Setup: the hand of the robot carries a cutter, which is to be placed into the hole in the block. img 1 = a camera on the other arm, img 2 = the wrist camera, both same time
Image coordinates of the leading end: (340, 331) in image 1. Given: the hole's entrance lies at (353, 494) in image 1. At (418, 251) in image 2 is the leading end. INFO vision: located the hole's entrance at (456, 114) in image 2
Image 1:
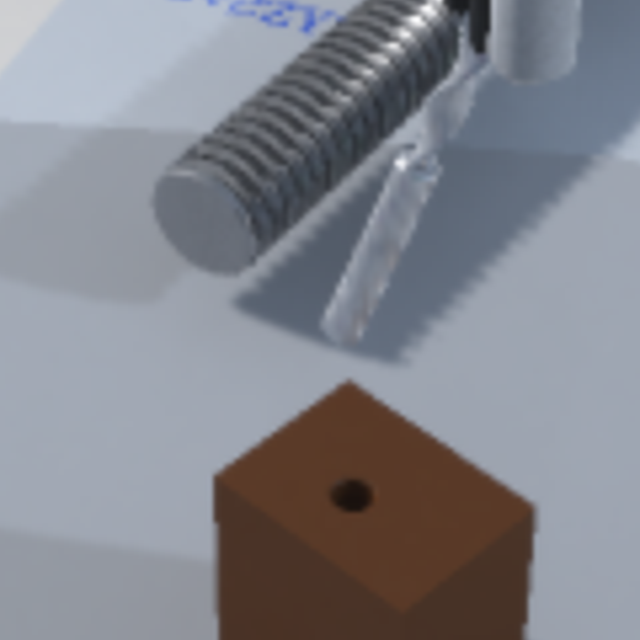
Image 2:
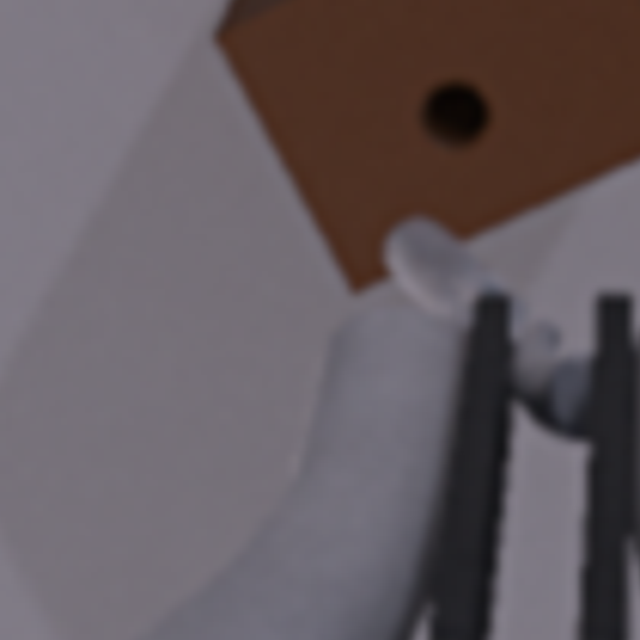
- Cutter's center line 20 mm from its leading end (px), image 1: (405, 192)
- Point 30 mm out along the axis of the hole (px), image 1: (358, 270)
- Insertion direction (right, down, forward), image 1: [-0.01, 0.72, 0.69]
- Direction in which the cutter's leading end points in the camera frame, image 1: [-0.29, 0.61, 0.74]
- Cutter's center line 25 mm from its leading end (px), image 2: (480, 310)
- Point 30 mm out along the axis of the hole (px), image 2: (425, 281)
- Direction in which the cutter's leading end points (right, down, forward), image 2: [-0.17, -0.03, 0.98]
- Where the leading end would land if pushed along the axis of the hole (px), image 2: (441, 133)
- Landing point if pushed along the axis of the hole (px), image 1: (338, 490)

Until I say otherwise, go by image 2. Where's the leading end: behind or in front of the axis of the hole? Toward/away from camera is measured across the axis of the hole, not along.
Behind

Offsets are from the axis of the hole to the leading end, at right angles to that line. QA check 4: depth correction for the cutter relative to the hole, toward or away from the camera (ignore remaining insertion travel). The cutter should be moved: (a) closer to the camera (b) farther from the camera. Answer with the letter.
a

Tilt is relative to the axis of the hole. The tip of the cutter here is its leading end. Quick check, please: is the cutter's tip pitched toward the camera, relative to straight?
No

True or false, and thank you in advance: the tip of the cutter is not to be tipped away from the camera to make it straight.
True

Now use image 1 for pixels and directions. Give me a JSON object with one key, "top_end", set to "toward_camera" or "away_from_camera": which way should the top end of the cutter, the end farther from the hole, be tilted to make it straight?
{"top_end": "away_from_camera"}

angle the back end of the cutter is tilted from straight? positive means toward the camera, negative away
+6°
